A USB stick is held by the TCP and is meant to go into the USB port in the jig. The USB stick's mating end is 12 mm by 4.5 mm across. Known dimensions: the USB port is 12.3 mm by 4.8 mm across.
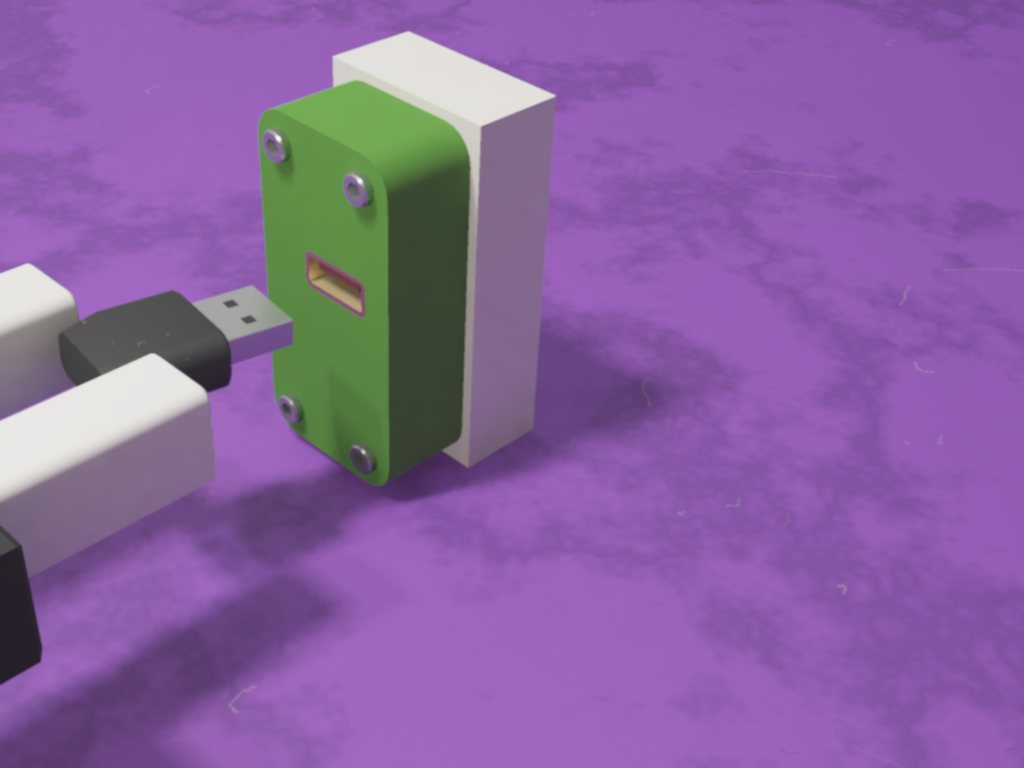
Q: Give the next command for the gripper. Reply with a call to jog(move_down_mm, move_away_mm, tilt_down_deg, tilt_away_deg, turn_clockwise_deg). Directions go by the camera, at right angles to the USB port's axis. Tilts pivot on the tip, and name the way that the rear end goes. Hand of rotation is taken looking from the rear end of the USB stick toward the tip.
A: jog(-0.3, -1.6, 7, -4, 0)
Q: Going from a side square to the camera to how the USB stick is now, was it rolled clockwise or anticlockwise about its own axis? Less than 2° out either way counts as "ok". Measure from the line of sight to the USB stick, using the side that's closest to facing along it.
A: clockwise
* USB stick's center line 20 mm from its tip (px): (151, 352)
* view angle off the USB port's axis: 57°
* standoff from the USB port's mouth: 11.3 mm
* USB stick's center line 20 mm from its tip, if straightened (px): (161, 365)
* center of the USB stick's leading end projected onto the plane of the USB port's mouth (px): (330, 287)
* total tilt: 8°
